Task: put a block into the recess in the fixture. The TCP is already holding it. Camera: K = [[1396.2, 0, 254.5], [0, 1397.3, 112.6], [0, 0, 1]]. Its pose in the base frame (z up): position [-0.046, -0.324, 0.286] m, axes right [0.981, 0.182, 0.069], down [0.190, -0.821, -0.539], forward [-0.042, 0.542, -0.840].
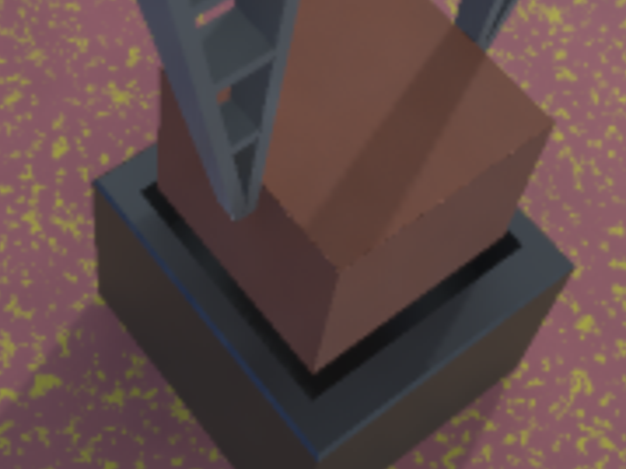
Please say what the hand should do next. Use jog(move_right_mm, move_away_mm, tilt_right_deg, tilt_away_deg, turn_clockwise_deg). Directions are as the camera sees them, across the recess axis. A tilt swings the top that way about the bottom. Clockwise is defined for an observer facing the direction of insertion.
jog(0.5, 0.3, 0, 0, 0)

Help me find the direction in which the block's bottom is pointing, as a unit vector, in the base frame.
[0.00, -0.01, -1.00]

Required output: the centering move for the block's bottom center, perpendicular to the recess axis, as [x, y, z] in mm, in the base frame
[0.5, 0.2, 0.0]
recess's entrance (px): (331, 218)
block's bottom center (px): (330, 211)
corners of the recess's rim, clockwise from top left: (139, 191), (347, 61), (523, 245), (311, 401)
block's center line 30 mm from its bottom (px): (349, 126)
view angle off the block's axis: 30°
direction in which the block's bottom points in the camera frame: [-0.07, 0.54, 0.84]
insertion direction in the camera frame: [-0.07, 0.54, 0.84]
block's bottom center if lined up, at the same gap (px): (333, 210)
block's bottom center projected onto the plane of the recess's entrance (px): (328, 219)
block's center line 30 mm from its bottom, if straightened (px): (350, 127)
